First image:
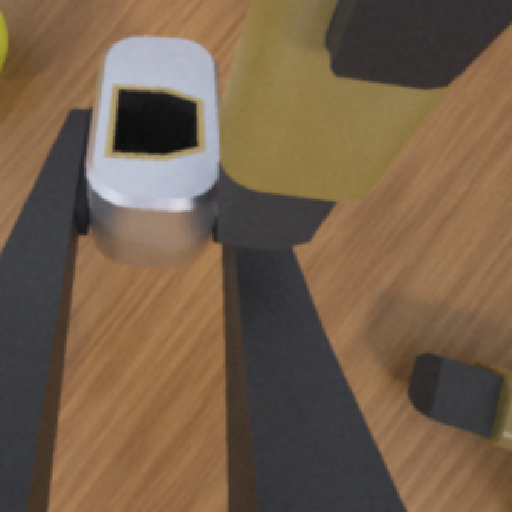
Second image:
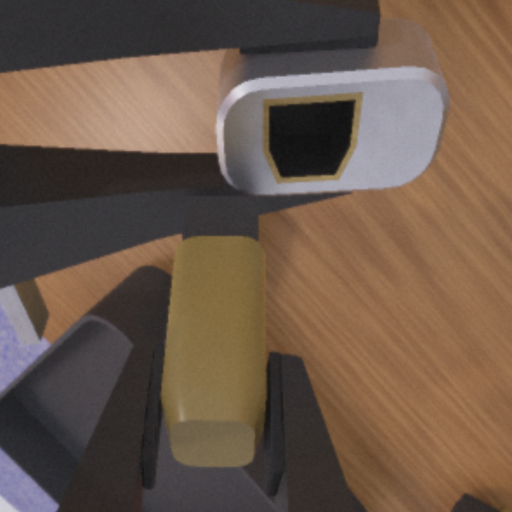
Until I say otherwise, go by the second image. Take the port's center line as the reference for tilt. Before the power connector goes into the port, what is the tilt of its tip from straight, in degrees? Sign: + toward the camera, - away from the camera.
+3°
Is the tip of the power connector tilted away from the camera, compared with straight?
No
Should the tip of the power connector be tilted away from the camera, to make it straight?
Yes
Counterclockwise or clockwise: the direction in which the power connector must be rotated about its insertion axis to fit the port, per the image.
counterclockwise
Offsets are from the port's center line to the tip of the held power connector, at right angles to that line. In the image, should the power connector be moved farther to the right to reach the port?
Yes
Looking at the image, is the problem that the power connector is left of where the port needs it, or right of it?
It's left of it.
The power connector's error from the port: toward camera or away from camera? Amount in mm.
Away from camera, 15.7 mm.
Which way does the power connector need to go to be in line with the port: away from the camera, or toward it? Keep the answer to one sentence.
It needs to go toward the camera.
